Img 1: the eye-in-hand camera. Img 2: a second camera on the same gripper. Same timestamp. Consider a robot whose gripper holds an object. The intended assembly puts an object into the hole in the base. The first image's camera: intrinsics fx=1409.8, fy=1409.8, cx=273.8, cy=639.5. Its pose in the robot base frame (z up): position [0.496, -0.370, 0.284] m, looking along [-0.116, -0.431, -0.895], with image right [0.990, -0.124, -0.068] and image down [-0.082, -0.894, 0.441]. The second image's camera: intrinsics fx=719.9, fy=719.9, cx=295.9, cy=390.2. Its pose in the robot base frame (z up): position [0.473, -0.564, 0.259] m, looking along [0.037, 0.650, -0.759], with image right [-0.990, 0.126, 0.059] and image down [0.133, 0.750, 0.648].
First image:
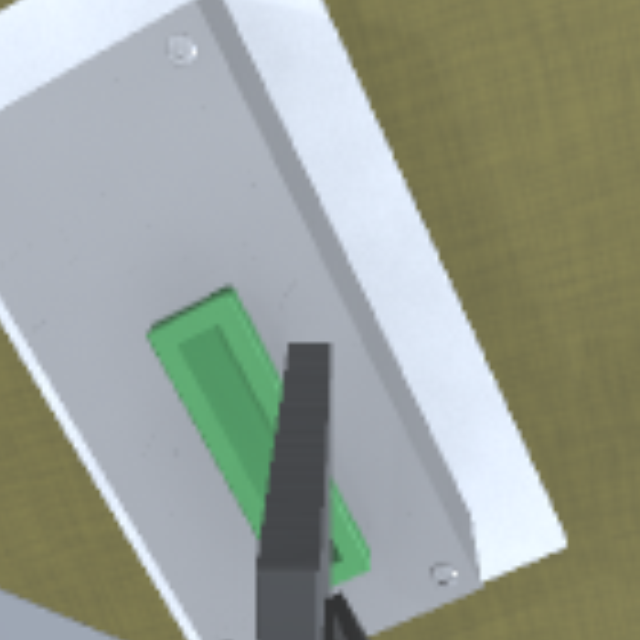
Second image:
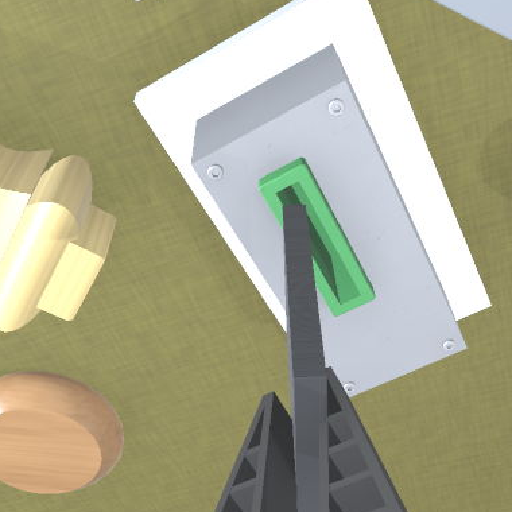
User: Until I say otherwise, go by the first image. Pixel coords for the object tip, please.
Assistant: (311, 480)
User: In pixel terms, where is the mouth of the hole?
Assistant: (262, 455)
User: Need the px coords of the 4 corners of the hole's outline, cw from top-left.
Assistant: (176, 344), (218, 323), (343, 560), (302, 577)
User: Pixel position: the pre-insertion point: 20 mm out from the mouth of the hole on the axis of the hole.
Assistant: (252, 496)
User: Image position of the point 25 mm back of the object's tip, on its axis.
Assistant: (306, 544)
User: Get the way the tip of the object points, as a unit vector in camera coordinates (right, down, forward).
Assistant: [0.05, -0.47, 0.88]
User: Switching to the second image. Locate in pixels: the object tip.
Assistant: (295, 274)
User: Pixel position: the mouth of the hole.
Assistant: (320, 247)
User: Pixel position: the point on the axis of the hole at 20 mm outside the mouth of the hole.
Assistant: (326, 279)
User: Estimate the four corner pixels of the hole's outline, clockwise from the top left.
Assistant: (275, 192), (298, 180), (361, 295), (340, 305)
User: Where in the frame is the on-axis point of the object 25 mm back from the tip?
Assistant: (299, 318)
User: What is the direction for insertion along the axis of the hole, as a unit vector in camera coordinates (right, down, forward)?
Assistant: [-0.06, -0.65, 0.76]
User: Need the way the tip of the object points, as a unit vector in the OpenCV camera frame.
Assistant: [-0.04, -0.62, 0.78]
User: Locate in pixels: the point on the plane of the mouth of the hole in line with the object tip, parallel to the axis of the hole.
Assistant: (292, 250)
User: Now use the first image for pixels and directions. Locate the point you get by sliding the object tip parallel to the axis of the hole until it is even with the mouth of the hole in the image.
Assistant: (315, 451)
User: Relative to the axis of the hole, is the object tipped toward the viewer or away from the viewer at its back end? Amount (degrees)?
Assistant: 2° away
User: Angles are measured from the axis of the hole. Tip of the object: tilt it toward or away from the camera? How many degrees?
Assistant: Away, 2°
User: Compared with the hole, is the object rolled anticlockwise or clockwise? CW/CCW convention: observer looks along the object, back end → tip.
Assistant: clockwise
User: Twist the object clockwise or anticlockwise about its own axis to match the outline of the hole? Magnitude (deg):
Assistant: 26° anticlockwise
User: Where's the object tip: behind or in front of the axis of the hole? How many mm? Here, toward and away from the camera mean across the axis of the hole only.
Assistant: 2.5 mm in front
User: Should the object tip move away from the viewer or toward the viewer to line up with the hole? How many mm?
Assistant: 2.5 mm away
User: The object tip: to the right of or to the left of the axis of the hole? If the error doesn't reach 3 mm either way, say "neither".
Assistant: right
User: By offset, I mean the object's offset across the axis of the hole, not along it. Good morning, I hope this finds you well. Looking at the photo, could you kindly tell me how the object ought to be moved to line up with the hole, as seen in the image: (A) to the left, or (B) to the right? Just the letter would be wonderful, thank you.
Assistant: A
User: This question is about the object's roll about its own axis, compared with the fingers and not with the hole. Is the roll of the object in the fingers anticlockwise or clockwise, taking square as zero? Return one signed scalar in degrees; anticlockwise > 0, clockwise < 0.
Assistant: -26
